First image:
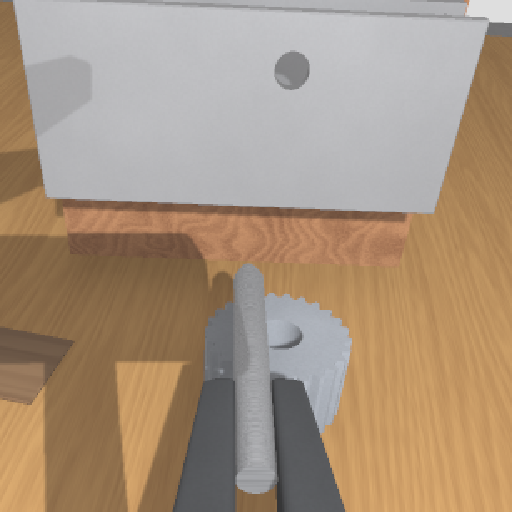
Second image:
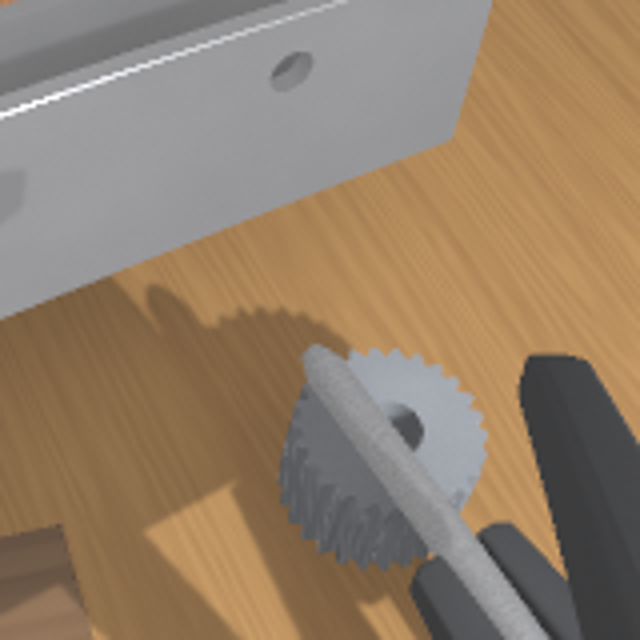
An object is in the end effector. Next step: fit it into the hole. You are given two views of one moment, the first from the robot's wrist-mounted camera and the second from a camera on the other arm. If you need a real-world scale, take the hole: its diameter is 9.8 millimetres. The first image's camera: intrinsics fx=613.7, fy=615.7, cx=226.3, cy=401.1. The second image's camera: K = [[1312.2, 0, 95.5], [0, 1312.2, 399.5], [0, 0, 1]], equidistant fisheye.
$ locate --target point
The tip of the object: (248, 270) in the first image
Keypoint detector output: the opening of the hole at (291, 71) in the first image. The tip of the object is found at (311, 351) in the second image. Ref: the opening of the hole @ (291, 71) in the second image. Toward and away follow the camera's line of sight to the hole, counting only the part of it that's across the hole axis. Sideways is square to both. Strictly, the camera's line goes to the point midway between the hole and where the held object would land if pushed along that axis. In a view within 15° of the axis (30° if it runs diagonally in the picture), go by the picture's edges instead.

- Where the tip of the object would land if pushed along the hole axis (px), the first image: (246, 217)
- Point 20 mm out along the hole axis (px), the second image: (352, 139)
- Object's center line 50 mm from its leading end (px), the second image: (457, 549)
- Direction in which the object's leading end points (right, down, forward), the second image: [-0.47, -0.74, 0.48]
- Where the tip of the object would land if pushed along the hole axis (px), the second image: (226, 239)
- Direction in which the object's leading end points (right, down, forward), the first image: [0.00, -0.69, 0.73]

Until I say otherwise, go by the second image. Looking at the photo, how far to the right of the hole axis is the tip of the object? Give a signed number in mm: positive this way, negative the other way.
-32

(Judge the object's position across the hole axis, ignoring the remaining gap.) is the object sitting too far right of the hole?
no

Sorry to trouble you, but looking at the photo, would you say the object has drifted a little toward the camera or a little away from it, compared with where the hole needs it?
away
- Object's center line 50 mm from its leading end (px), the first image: (252, 387)
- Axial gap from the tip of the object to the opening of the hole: 33 mm
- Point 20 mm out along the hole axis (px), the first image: (297, 94)
